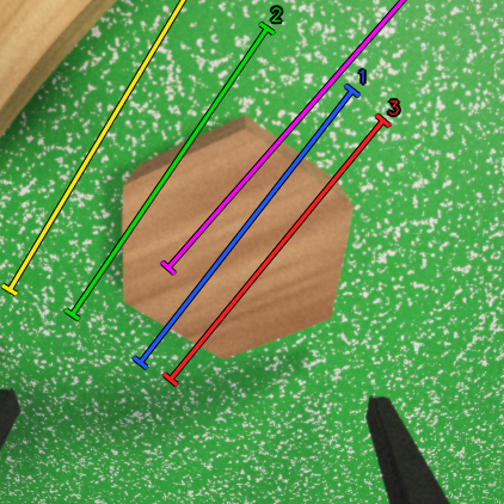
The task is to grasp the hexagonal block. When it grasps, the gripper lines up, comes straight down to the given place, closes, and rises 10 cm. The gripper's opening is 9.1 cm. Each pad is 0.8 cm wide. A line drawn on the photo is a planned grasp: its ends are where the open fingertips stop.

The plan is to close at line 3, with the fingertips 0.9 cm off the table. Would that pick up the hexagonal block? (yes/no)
yes
